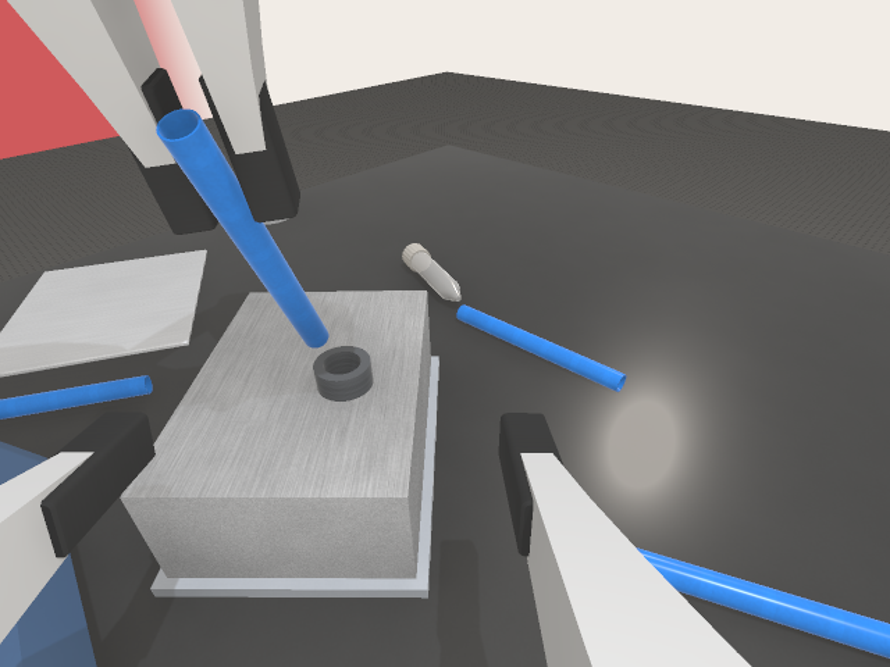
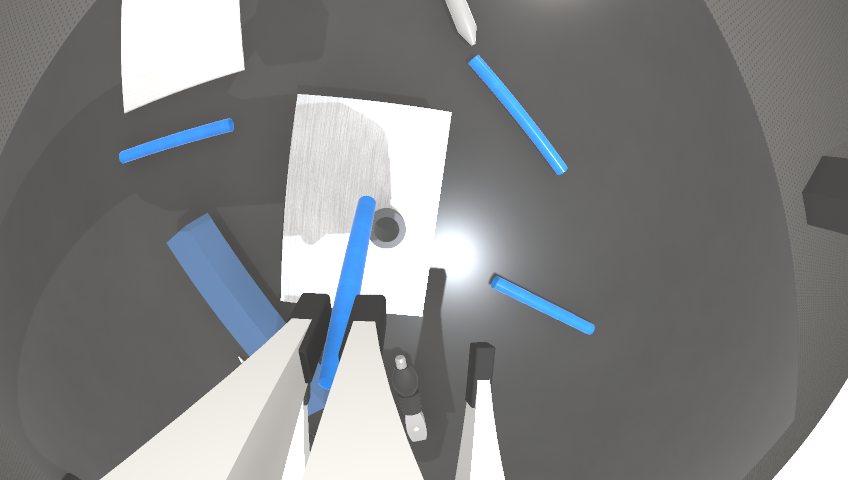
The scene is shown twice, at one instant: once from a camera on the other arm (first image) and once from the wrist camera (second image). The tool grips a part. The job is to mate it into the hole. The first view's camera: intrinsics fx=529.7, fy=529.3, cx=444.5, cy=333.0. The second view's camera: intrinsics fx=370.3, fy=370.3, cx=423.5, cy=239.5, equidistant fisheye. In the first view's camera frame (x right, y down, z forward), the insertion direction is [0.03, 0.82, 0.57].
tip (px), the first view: (316, 336)
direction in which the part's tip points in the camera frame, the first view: [0.07, 0.44, 0.89]

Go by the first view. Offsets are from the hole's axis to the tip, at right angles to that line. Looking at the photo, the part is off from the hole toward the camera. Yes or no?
No

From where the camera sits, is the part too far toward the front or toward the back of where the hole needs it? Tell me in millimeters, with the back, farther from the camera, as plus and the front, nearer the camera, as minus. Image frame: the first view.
+13.2 mm
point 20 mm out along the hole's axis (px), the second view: (386, 239)
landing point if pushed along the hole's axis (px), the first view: (317, 342)
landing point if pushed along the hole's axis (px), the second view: (367, 202)

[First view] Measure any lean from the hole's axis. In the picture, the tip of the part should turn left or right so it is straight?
left
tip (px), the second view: (367, 203)
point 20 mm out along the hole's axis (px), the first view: (331, 305)
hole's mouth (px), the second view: (386, 229)

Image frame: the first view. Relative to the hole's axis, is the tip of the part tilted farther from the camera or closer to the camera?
farther

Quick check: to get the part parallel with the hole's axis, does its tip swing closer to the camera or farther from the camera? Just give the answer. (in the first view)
closer

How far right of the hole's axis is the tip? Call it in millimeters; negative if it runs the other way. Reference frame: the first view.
-6.0

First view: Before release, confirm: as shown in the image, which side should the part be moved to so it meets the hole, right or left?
Right
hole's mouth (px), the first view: (341, 362)
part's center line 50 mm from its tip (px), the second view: (348, 291)
